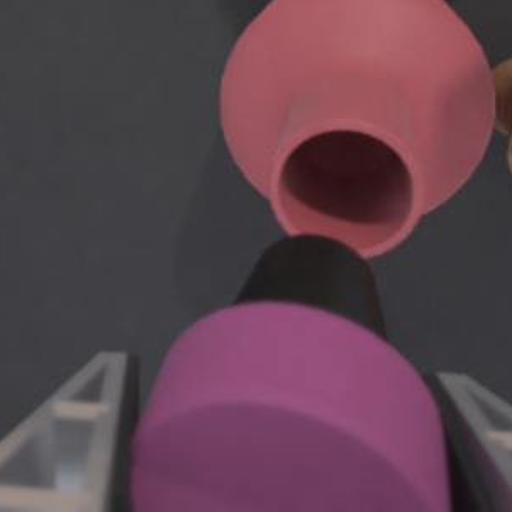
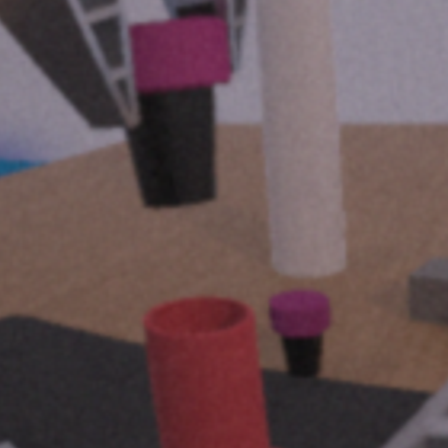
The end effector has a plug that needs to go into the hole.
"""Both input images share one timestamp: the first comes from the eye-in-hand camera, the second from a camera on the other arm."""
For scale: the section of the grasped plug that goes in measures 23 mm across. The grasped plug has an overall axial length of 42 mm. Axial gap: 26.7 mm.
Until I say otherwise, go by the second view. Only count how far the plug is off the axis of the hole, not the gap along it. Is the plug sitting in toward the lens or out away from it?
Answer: out
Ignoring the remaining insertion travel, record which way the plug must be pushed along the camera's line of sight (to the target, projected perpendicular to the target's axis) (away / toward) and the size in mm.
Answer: Toward, 5.9 mm
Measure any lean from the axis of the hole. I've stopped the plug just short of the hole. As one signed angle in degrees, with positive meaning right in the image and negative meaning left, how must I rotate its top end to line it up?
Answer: 4°
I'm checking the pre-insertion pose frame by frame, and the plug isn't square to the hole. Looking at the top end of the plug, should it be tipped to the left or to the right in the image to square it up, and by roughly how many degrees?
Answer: To the right, about 4°
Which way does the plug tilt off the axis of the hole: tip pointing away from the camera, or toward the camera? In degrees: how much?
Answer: Toward, 5°
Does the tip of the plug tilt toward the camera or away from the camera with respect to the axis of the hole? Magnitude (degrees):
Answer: Toward, 5°
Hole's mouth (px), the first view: (343, 191)
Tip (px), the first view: (313, 286)
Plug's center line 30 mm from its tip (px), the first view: (289, 435)
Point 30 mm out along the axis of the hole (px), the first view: (338, 267)
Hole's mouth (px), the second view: (198, 314)
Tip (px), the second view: (180, 201)
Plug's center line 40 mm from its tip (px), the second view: (160, 34)
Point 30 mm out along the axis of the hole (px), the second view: (187, 193)
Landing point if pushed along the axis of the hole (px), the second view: (190, 307)
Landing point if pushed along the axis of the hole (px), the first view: (322, 216)
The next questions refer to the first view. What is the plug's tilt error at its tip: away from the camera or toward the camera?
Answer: The tip is off by 6° toward the camera.
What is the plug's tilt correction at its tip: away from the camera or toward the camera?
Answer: The tip needs 6° away from the camera.
